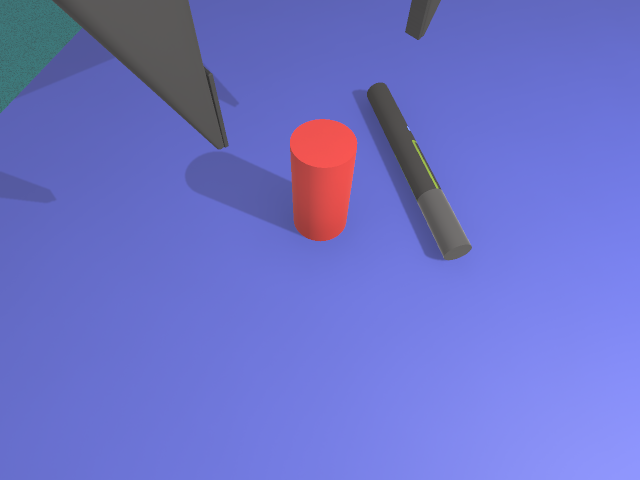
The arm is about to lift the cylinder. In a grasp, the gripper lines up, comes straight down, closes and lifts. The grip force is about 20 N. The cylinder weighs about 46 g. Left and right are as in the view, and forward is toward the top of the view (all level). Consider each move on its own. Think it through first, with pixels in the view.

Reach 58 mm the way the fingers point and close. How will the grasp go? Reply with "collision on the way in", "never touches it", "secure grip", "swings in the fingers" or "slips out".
Open fingertips: (244, 229) and (389, 133)
Their height above the table: 39 mm
Way in: clear.
The fingers overlap it by 24 mm from their tips.
Width at the pads: 31 mm
Once gripped, the pads press on it head-on.
Weight: about 46 g
Center of mass: (321, 185), 1 mm horizontally from the middle of where it's gripped
The pads can hold that.
Answer: secure grip

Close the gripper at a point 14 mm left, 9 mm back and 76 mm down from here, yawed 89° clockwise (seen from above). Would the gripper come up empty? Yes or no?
Open fingertips: (242, 158) and (362, 272)
Their height above the table: 21 mm
Way in: clear.
The fingers overlap it by 42 mm from their tips.
They meet a corner or a slope.
That's too steep for friction to hold.
Answer: Yes

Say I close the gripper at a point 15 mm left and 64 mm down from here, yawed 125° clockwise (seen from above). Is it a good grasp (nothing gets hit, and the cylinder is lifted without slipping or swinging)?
Open fingertips: (288, 119) and (303, 267)
Their height above the table: 33 mm
Way in: clear.
The fingers overlap it by 30 mm from their tips.
They meet a corner or a slope.
That's too steep for friction to hold.
Answer: No

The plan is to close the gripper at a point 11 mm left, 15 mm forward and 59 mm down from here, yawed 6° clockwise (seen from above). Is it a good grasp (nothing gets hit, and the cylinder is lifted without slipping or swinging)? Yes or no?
Open fingertips: (220, 198) and (375, 121)
Their height above the table: 38 mm
Way in: clear.
The fingers overlap it by 25 mm from their tips.
They only catch its edge, so the first finger pushes it aside.
Answer: No
